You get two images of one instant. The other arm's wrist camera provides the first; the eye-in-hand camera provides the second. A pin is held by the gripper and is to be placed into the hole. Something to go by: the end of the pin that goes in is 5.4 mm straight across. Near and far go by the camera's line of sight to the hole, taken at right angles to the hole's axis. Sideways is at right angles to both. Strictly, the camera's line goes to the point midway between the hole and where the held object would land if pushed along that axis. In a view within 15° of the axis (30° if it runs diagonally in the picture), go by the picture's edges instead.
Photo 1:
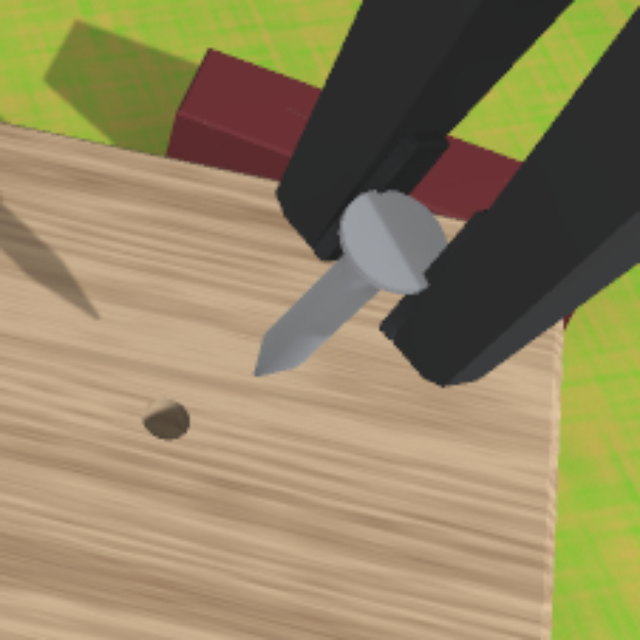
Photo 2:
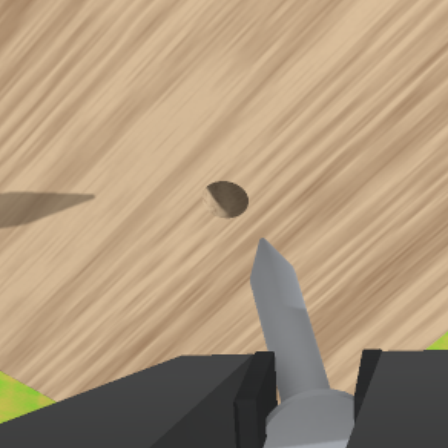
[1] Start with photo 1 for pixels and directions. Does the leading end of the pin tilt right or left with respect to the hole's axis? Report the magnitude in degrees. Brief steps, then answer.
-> Leading end at (257, 373)
30 mm back along its center line: (363, 270)
If it were straight, that would be at (306, 230)
The difference has a component of 67.0 px right
At about 9.45 px/mm, that's 67.0 / 9.45 = 7.1 mm
Its rear end leans asin(7.1 / 30) = 14° that way, so its leading end points left
Answer: Left, 14°
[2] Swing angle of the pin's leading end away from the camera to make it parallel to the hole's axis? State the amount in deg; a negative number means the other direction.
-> -4
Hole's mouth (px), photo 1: (166, 419)
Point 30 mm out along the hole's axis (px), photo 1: (203, 287)
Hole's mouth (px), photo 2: (225, 199)
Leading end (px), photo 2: (262, 240)
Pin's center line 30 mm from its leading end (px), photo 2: (305, 393)
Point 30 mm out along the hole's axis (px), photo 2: (202, 358)
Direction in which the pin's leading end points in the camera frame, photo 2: [-0.26, -0.60, 0.76]
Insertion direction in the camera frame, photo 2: [-0.03, -0.69, 0.72]
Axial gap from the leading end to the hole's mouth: 15.8 mm
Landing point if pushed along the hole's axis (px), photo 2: (271, 162)
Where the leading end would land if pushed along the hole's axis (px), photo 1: (234, 439)
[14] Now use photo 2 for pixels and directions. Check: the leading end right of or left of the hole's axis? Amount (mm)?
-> Right, 5.2 mm
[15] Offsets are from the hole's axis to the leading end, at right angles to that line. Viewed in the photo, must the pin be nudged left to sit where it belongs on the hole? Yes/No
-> Yes
